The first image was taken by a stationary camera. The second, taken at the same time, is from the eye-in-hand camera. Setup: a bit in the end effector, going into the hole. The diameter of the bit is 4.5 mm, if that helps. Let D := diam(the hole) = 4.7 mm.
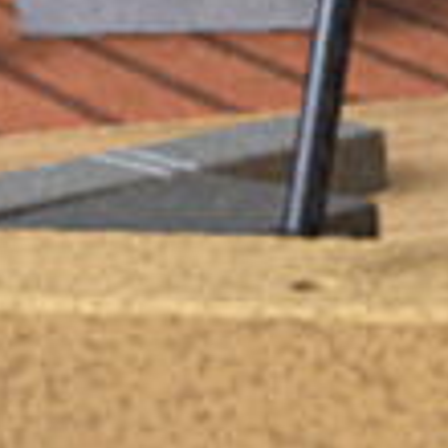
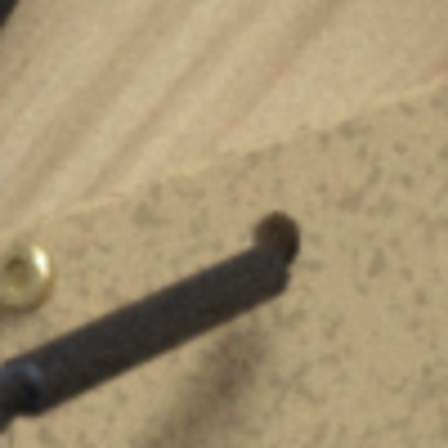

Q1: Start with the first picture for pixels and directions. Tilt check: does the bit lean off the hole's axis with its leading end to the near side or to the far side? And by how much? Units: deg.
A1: 18.2 degrees to the near side
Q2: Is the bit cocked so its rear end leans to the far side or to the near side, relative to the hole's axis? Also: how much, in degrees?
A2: 18.2 degrees to the far side
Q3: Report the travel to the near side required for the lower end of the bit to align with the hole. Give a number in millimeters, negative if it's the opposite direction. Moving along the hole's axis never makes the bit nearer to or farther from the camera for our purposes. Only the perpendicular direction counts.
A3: 3.7
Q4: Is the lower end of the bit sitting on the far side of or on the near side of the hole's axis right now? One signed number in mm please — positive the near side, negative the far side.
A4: -3.7
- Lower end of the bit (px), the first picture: (301, 238)
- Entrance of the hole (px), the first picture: (313, 285)
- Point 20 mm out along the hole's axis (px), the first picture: (301, 108)
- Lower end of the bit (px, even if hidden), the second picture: (268, 270)
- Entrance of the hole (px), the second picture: (273, 244)
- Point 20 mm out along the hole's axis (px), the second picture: (120, 210)
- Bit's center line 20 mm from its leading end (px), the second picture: (111, 345)
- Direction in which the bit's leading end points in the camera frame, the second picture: [0.67, -0.32, 0.67]
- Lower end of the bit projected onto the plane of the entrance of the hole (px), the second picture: (300, 277)
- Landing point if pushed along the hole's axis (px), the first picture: (304, 277)
